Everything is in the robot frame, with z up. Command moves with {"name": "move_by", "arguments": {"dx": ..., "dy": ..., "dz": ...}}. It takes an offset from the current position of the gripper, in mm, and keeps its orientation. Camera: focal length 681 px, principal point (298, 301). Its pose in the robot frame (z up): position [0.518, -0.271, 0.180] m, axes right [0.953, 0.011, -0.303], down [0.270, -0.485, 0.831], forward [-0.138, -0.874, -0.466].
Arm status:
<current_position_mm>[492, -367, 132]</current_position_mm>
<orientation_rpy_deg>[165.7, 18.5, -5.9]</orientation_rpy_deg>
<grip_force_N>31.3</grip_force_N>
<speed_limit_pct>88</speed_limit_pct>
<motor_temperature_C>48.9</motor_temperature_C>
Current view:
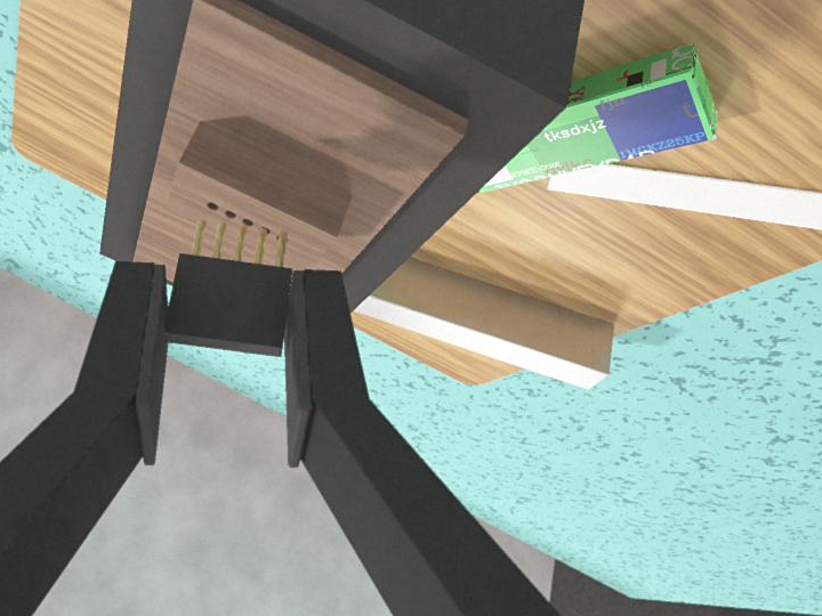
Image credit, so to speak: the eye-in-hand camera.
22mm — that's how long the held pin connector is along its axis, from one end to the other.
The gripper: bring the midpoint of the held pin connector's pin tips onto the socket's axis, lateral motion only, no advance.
{"name": "move_by", "arguments": {"dx": -2, "dy": -7, "dz": 0}}
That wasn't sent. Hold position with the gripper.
{"name": "move_by", "arguments": {"dx": 0, "dy": 0, "dz": 0}}
